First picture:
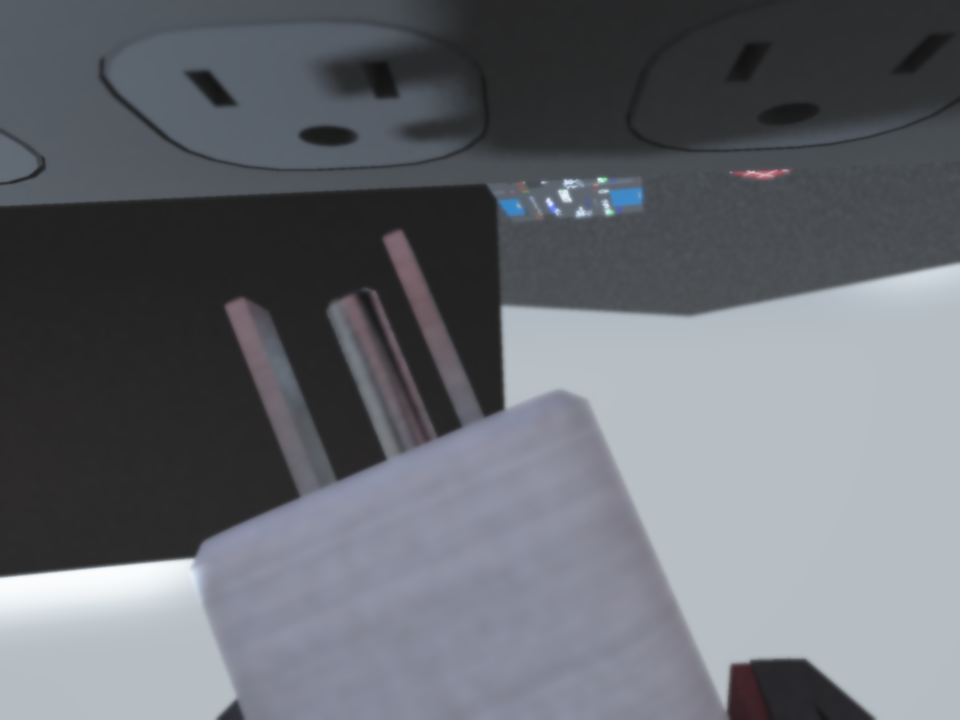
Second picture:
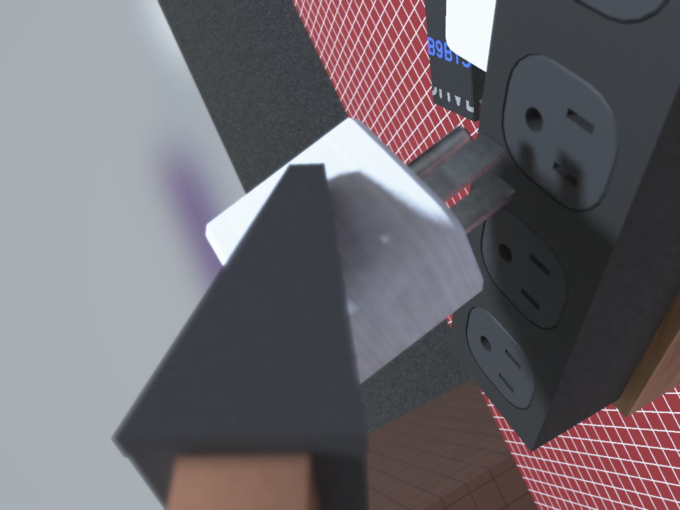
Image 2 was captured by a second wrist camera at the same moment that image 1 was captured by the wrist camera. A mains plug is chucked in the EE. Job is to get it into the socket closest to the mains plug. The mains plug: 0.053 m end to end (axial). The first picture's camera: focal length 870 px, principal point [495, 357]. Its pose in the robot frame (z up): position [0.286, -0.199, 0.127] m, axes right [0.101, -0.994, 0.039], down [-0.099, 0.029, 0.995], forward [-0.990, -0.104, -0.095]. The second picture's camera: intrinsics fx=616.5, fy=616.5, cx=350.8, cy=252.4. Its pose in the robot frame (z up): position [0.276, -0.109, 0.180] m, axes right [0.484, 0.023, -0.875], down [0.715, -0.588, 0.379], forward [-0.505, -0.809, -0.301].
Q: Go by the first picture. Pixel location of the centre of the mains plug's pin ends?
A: [335, 284]

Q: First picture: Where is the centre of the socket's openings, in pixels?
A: [312, 111]

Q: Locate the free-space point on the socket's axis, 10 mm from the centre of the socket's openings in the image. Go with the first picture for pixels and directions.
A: [315, 232]

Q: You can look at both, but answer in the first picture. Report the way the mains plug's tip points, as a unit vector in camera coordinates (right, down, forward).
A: [-0.39, -0.91, 0.11]

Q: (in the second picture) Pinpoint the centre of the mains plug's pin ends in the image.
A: [485, 149]

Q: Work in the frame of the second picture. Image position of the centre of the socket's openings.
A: [553, 134]

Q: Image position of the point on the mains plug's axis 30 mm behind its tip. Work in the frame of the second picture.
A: [362, 243]

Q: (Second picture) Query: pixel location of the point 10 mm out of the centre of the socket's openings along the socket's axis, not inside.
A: [513, 151]

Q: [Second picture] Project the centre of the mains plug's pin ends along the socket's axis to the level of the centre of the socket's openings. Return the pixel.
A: [539, 127]

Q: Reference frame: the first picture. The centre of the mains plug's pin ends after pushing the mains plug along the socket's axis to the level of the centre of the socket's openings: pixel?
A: [331, 128]

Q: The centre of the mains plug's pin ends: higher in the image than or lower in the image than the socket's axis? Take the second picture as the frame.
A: higher

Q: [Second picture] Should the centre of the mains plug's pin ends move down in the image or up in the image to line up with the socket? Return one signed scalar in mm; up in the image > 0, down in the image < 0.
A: -2.4

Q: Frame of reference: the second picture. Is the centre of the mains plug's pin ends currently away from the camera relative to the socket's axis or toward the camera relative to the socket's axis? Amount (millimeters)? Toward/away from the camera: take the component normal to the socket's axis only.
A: away, 3.2 mm

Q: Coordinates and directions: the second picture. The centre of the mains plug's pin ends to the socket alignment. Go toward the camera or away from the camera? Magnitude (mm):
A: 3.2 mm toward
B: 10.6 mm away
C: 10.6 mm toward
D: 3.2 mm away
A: A

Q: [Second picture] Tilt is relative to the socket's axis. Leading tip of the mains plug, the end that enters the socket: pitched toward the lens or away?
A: Toward the lens

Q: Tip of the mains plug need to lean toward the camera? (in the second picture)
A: No

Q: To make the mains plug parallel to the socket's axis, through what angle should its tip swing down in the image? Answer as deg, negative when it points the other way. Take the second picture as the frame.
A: 15

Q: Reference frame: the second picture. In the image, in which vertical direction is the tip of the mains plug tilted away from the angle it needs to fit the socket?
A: Up

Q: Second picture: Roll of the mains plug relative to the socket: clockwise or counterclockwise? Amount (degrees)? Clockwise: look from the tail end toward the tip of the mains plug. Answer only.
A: 0 degrees
